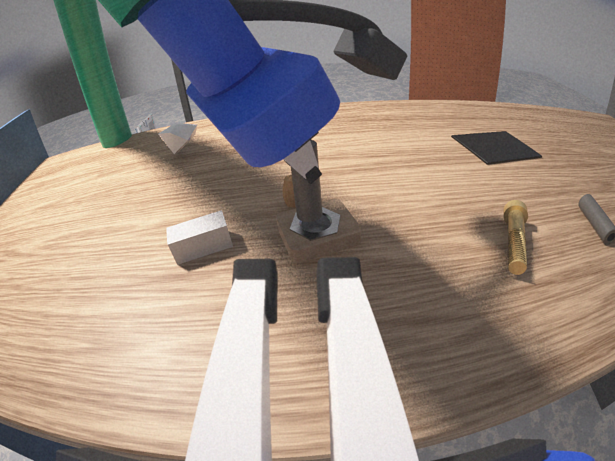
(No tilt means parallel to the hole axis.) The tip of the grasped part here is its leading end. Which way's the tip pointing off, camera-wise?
Toward the camera.
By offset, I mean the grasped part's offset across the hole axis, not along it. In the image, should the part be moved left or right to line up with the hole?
Right
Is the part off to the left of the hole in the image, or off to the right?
It's off to the left.
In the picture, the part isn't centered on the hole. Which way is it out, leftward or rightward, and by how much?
Leftward, 4.4 mm
